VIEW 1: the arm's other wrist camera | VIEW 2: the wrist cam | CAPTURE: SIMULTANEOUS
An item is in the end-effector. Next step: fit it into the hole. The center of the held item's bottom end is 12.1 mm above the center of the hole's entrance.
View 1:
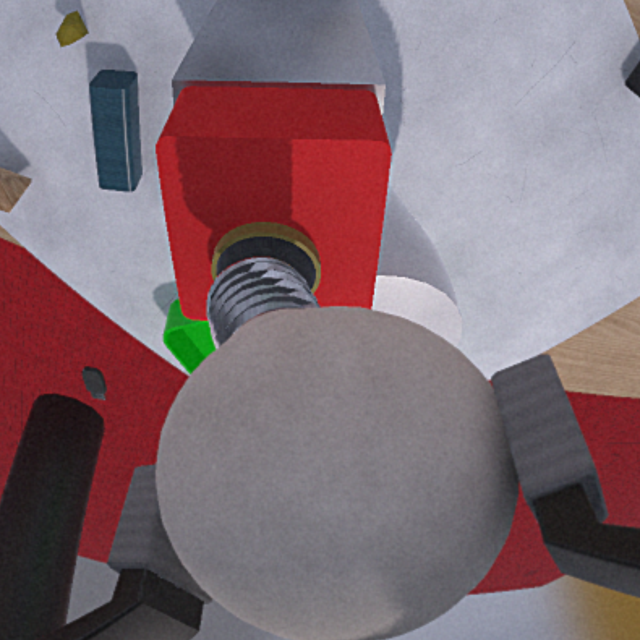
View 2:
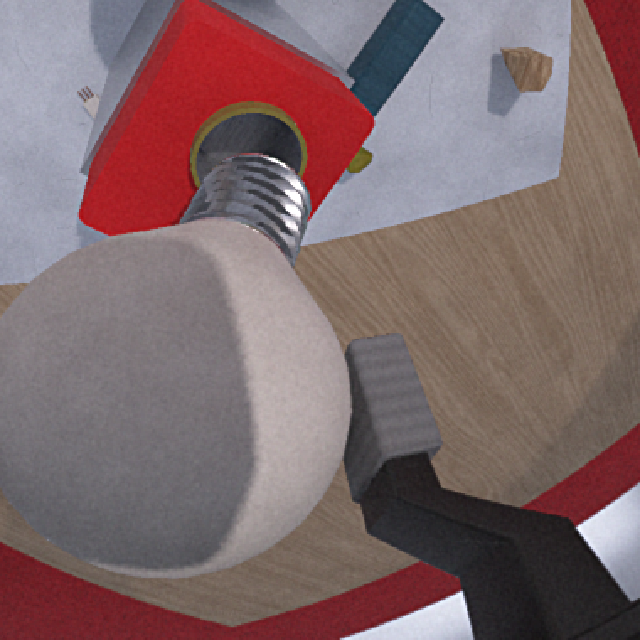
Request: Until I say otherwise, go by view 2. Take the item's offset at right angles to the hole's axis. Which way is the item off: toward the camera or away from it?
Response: Away from the camera, 3 mm.

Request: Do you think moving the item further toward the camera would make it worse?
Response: No

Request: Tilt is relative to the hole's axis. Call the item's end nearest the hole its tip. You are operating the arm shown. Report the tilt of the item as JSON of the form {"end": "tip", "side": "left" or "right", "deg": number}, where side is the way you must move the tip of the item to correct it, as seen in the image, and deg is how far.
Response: {"end": "tip", "side": "left", "deg": 22}
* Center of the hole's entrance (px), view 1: (265, 274)
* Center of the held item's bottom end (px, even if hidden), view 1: (256, 300)
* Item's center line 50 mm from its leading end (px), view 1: (319, 439)
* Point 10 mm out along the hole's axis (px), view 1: (264, 301)
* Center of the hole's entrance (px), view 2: (249, 162)
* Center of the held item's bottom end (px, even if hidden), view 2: (257, 197)
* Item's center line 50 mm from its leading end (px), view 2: (184, 362)
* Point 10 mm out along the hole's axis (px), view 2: (255, 181)
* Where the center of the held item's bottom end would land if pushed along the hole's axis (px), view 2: (249, 173)
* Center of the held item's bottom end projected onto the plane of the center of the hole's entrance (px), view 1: (259, 267)

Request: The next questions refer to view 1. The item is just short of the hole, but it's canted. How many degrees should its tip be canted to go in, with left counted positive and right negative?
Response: -14°
